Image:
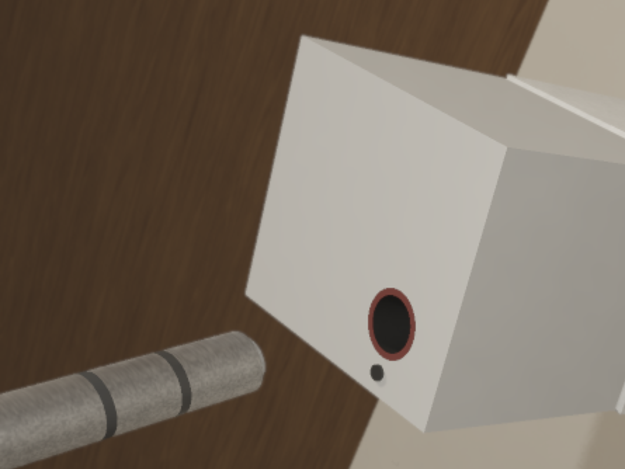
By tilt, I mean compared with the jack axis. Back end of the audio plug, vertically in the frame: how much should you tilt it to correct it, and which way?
12°, up

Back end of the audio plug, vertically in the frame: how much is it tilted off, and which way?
12°, down

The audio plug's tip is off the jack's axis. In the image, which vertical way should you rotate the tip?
Down

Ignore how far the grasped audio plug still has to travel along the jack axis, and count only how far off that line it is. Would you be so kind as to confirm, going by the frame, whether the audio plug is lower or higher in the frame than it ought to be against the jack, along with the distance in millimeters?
Lower, 3.2 mm
